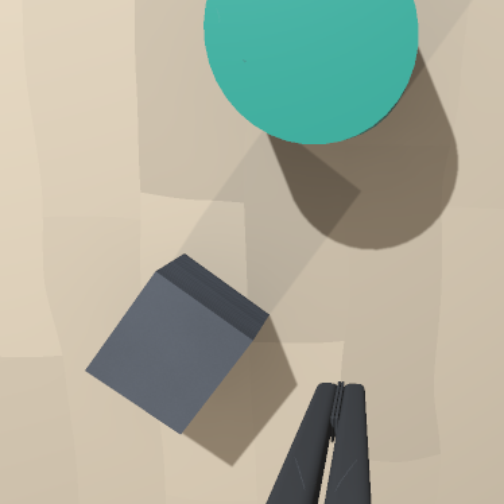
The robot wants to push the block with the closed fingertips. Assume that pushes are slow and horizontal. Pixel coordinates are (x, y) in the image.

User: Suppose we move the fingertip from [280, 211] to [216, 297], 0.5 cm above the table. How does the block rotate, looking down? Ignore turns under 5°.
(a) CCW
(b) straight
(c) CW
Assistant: b
